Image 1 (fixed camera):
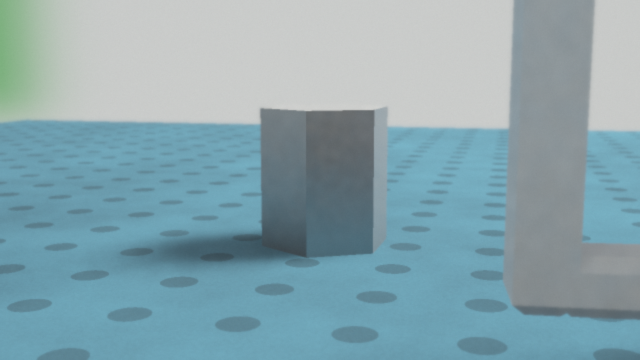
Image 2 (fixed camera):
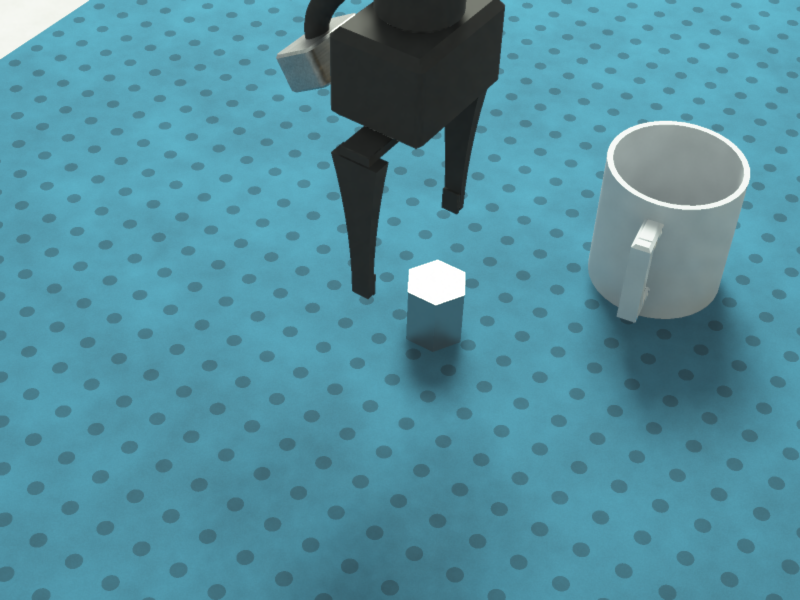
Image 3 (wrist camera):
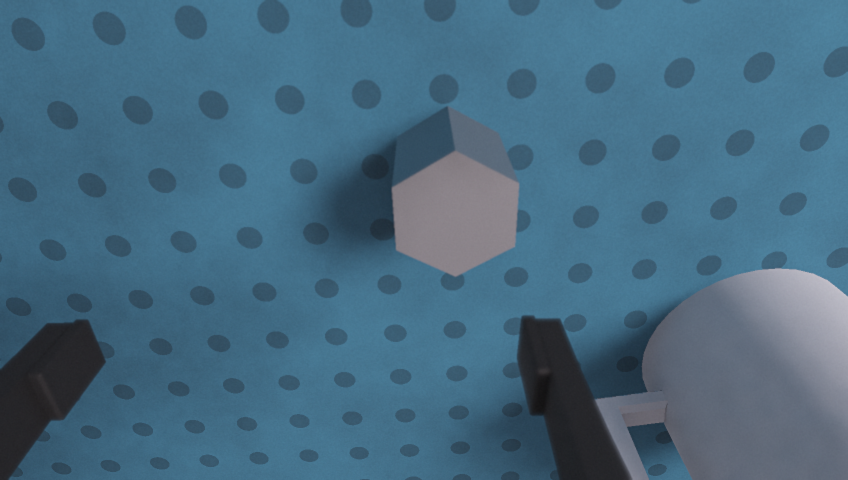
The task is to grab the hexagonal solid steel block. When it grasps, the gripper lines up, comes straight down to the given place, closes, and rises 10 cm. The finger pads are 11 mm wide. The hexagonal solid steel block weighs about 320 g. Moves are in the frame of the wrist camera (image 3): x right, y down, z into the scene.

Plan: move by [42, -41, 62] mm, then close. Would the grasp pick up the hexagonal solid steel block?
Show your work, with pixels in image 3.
Open fingertips: [357, 170] and [616, 168]
Their height above the table: 17 mm
Way in: clear.
The fingers overlap it by 24 mm from their tips.
Width at the pads: 33 mm
Once gripped, the pads press on it head-on.
Weight: about 320 g
Center of mass: [451, 186], 4 mm horizontally from the middle of where it's gripped
The pads can hold that.
Answer: Yes.
